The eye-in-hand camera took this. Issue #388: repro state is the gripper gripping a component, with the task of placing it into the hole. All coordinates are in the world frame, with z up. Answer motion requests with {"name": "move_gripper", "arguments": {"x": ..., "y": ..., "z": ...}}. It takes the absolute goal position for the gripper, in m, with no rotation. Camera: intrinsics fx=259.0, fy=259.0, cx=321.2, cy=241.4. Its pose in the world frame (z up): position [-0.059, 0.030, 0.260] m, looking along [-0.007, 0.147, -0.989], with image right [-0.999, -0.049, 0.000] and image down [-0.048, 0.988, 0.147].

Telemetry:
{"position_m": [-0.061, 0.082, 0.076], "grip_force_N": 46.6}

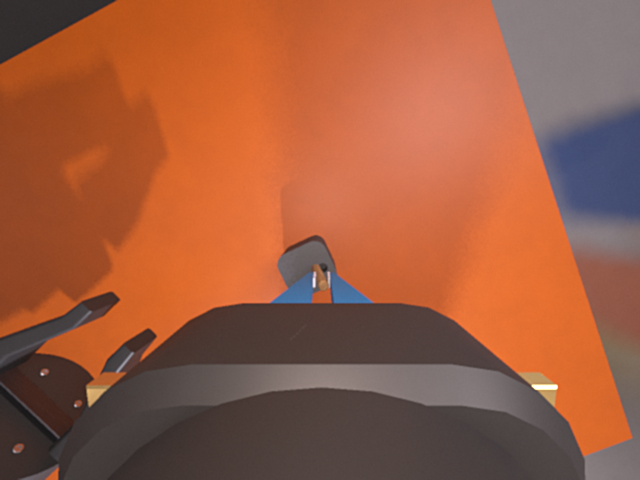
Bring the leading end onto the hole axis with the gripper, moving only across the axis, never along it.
{"name": "move_gripper", "arguments": {"x": -0.067, "y": 0.083, "z": 0.076}}
